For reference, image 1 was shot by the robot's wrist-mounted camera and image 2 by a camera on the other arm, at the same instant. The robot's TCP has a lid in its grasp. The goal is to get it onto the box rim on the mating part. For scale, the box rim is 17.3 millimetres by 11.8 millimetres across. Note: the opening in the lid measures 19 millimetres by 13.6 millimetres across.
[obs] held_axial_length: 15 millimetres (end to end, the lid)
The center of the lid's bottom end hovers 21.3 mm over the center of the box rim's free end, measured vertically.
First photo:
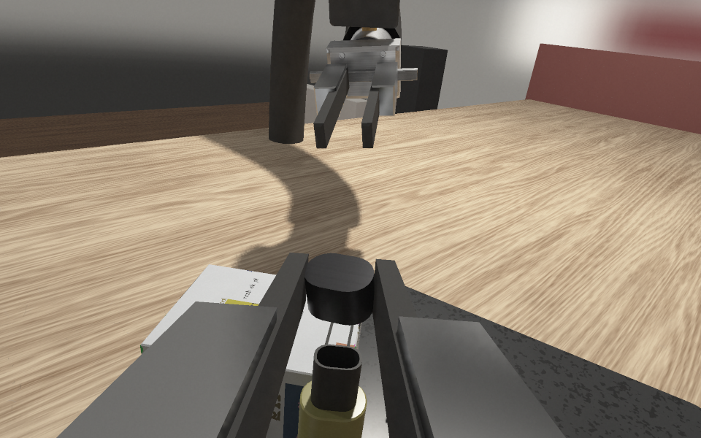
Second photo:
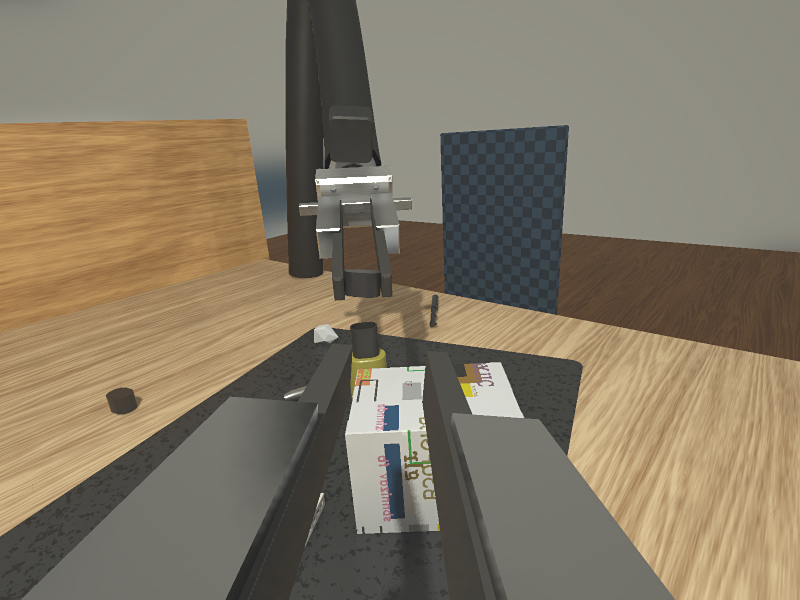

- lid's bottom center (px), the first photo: [340, 304]
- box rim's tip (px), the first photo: [338, 356]
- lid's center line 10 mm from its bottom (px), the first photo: [339, 282]
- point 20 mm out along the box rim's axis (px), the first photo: [343, 311]
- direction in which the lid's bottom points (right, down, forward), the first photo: [0.03, 0.83, 0.56]
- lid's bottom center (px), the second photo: [362, 295]
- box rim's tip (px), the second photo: [363, 325]
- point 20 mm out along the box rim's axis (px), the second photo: [360, 296]
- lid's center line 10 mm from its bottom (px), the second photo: [362, 279]
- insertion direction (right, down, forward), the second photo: [0.06, 0.93, 0.35]
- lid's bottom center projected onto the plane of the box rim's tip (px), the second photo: [365, 326]
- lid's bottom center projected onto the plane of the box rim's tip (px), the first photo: [335, 352]
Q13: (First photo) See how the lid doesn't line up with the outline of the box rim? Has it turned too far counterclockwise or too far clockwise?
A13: clockwise
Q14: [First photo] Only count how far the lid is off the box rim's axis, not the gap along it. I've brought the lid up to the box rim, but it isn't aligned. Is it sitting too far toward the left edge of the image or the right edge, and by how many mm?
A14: The left edge, 1.0 mm
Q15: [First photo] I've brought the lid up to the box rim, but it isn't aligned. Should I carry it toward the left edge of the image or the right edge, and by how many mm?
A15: The right edge, 1.0 mm
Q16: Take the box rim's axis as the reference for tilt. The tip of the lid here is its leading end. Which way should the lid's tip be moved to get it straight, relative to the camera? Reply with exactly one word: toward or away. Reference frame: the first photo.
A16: toward
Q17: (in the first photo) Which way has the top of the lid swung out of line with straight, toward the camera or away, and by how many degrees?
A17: Toward the camera, 9°
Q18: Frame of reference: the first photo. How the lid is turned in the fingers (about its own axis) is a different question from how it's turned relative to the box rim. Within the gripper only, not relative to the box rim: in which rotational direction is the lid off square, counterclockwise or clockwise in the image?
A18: Clockwise
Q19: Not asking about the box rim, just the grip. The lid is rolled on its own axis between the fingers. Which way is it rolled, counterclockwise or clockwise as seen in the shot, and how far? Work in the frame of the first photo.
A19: Clockwise, 16°
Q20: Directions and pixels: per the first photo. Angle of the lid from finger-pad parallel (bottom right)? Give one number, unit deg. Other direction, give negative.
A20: +6
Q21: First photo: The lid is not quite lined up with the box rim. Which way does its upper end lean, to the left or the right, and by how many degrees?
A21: To the left, 7°
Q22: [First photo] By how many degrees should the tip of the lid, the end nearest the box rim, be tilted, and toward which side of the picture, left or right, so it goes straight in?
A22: 7° to the left
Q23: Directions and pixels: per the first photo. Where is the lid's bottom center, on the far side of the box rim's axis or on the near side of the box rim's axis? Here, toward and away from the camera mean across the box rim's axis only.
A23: far side
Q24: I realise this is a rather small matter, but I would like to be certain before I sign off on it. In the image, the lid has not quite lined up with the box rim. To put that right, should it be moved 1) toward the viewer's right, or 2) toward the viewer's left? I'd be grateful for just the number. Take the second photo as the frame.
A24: 2
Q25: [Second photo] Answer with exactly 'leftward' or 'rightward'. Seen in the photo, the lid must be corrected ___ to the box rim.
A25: leftward
